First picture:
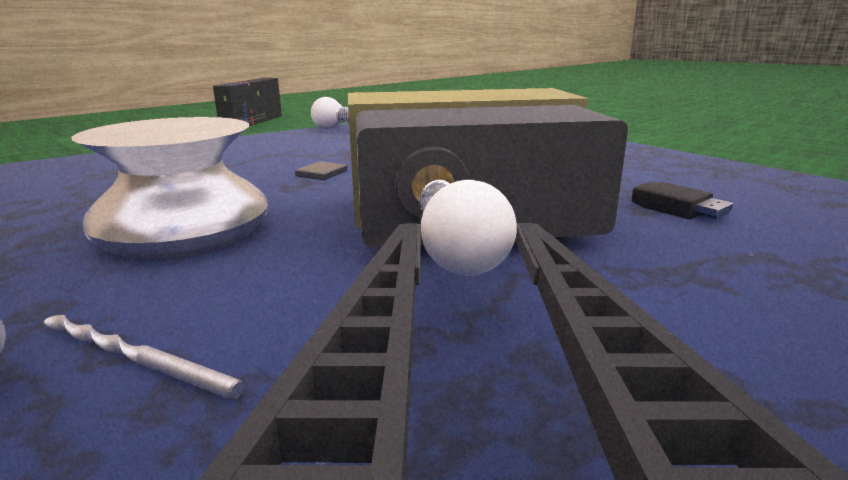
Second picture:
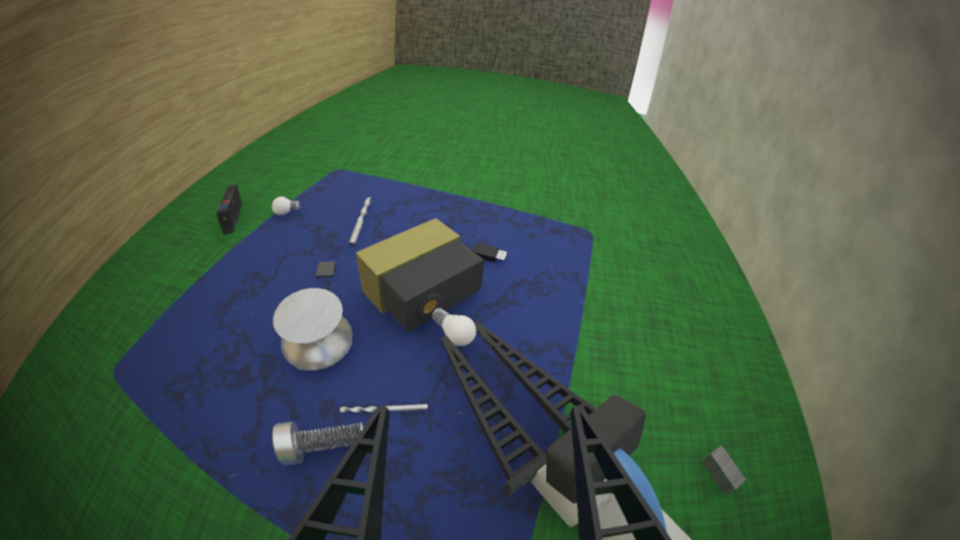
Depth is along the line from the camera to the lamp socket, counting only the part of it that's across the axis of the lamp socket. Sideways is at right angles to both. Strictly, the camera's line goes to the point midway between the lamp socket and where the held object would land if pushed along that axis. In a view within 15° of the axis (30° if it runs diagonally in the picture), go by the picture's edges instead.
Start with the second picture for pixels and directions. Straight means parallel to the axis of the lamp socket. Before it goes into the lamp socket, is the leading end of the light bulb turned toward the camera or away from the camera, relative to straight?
toward

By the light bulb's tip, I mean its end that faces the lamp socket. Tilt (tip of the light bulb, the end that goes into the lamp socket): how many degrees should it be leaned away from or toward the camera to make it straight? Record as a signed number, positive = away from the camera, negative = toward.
4.4°

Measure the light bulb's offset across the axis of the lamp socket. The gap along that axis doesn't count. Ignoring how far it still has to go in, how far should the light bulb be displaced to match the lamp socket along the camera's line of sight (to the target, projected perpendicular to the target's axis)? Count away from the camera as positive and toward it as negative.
-1.2 mm

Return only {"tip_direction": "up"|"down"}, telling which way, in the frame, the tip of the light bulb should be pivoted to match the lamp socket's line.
{"tip_direction": "up"}

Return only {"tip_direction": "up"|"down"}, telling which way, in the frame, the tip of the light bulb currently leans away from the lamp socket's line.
{"tip_direction": "down"}

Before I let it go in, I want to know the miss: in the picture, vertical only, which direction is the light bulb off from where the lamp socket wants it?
Down

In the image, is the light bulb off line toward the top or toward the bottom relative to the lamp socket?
Toward the bottom
